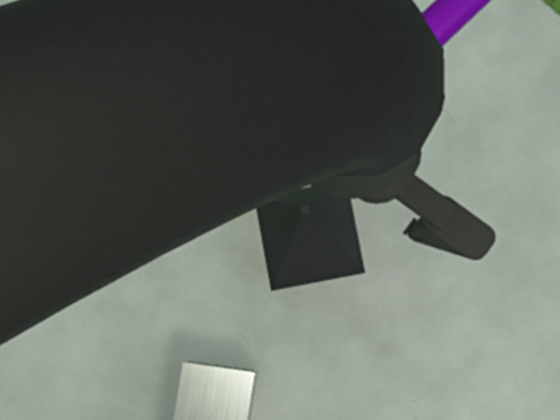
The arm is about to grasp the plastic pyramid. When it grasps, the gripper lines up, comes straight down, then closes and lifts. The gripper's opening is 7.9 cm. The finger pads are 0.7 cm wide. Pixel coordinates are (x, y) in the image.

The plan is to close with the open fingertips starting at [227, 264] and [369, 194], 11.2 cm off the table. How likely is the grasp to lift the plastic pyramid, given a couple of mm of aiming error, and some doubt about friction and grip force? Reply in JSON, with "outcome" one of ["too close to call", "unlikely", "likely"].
{"outcome": "too close to call"}
